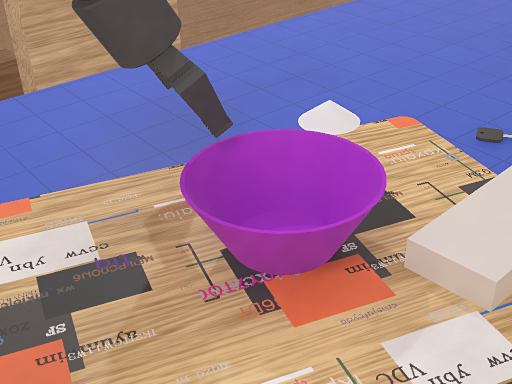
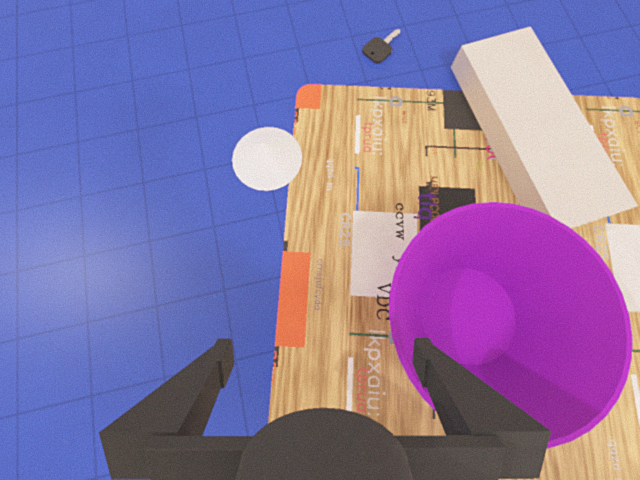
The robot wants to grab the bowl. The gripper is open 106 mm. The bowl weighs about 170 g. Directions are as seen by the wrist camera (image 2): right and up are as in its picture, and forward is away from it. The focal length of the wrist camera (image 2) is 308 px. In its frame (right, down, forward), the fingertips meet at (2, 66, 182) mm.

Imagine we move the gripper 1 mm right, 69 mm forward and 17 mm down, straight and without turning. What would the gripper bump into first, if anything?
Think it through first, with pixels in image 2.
Path of the gripper's tip: (323, 351) to (323, 341)
Height above the table: 78 mm to 8 mm
After 13 mm, a finger hits the bowl at (407, 360).
Answer: The bowl
